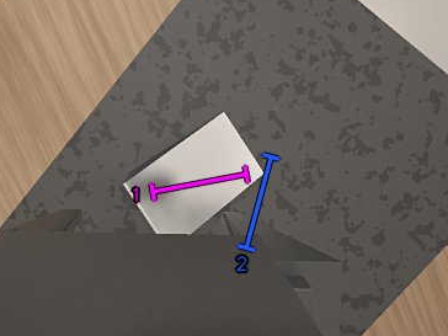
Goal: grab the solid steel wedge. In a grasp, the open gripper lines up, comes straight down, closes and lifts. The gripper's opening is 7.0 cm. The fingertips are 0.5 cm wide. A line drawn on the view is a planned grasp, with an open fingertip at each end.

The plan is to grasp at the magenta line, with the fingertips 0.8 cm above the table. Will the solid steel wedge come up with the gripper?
No.
